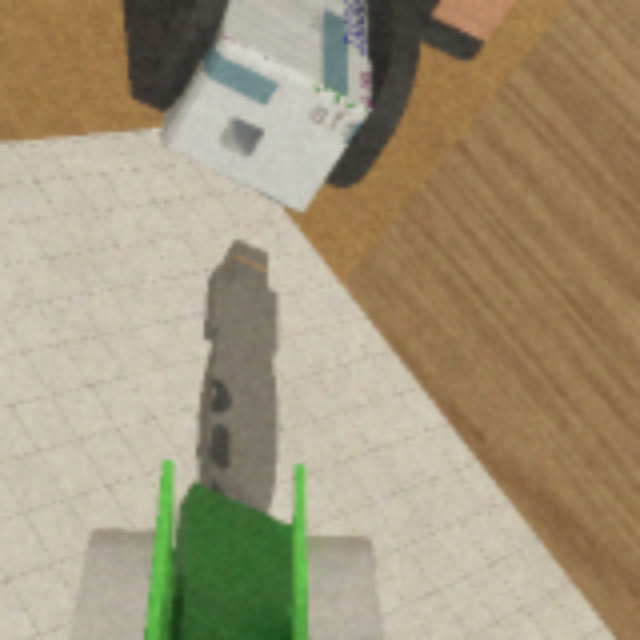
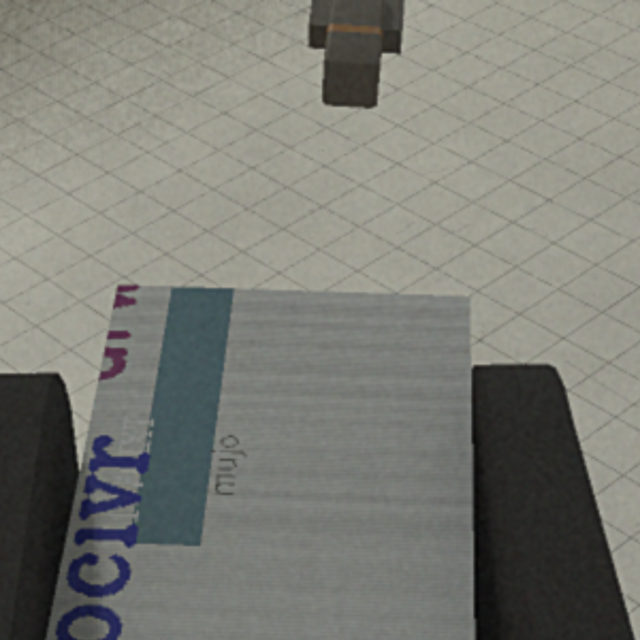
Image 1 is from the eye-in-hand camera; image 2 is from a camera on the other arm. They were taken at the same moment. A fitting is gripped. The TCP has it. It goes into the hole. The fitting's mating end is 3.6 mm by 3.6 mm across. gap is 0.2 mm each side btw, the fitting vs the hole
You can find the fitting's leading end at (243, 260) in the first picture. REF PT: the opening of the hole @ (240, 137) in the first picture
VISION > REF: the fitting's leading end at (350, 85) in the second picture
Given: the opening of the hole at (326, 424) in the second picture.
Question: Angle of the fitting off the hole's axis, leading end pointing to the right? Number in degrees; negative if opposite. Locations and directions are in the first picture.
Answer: -1.3

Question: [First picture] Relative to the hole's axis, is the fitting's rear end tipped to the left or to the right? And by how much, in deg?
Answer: right, 1.3°

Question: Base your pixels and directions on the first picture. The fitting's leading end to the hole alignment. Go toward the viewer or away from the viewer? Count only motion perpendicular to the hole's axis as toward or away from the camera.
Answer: away

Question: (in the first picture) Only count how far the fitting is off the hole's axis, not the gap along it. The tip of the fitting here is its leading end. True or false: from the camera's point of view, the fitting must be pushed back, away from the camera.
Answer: True

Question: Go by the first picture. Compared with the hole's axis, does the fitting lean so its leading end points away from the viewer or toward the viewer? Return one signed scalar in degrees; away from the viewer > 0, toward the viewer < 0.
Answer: +6.3

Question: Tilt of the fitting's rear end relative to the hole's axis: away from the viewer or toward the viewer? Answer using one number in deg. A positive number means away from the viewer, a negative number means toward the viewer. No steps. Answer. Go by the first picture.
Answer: -6.3
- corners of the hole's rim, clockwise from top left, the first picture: (233, 115), (266, 131), (248, 159), (215, 143)
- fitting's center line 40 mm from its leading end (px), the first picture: (234, 541)
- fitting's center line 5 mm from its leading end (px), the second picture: (355, 37)
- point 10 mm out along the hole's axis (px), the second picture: (334, 310)
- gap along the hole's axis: 28 mm
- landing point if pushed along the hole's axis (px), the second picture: (330, 369)
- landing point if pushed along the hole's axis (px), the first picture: (256, 109)

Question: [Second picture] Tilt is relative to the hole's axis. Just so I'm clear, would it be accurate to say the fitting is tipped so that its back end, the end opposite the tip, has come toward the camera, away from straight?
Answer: Yes
